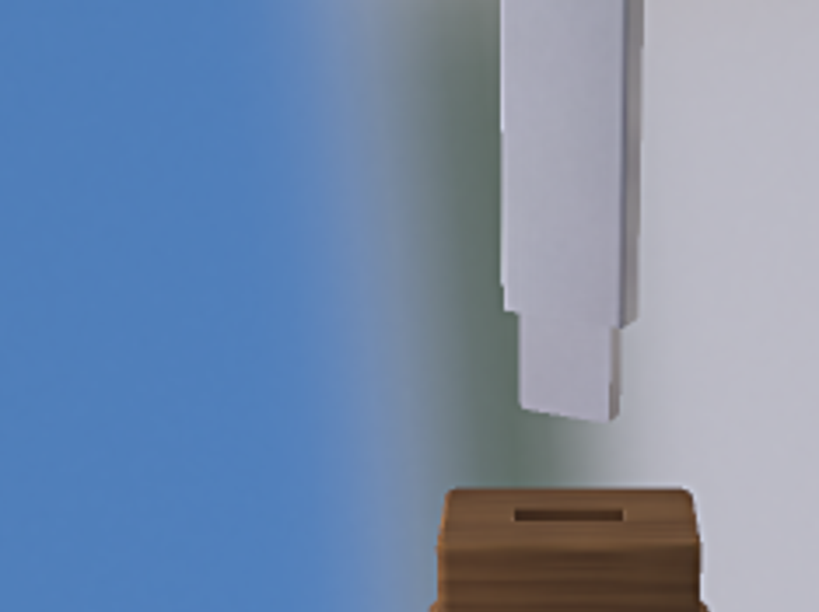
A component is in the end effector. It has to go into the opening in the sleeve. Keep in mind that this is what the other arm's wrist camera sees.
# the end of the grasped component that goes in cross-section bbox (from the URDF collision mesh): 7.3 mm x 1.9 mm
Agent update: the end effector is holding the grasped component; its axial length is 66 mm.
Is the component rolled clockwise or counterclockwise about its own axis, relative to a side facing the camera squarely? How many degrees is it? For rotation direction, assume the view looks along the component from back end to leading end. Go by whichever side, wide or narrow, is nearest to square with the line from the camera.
clockwise, 26 degrees
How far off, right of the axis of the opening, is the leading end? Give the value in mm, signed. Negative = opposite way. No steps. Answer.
0
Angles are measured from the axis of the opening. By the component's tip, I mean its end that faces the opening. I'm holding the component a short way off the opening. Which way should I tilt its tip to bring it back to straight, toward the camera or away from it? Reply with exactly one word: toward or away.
toward
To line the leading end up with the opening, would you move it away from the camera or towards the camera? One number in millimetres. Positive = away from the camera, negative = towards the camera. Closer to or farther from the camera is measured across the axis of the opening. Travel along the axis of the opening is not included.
0
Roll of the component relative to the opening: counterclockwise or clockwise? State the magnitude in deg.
clockwise, 26 degrees
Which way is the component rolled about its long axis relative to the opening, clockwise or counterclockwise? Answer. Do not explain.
clockwise
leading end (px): (569, 412)
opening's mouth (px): (569, 515)
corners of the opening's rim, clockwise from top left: (514, 509), (623, 509), (624, 521), (513, 521)
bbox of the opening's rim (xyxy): [513, 509, 624, 521]
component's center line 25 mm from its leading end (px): (571, 67)
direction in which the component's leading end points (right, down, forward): [0.00, 0.89, 0.45]
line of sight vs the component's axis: 70 degrees
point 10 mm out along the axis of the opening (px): (569, 385)
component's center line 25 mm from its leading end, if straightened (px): (570, 62)
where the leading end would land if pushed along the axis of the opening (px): (569, 514)
